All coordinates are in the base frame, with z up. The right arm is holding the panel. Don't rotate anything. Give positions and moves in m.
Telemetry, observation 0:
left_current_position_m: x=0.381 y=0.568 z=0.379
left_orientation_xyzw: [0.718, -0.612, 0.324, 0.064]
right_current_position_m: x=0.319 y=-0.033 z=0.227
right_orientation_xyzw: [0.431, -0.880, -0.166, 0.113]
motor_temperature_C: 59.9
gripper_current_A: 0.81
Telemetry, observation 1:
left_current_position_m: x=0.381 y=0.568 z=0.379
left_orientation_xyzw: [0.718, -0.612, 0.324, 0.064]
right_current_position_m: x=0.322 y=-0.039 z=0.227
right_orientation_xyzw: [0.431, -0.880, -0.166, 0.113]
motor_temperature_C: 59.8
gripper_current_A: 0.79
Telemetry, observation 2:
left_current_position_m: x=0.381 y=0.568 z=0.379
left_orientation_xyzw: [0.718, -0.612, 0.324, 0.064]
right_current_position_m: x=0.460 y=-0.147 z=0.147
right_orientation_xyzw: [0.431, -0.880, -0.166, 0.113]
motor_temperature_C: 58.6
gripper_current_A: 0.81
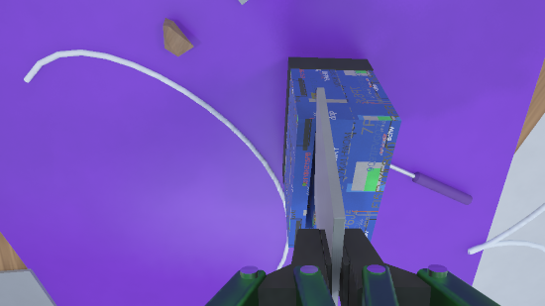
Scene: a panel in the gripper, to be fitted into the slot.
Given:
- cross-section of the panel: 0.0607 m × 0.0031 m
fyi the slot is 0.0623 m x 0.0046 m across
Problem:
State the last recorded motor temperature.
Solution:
58.6 C
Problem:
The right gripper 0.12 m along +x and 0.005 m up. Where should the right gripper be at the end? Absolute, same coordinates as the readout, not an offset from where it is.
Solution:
x=0.580 y=-0.147 z=0.152
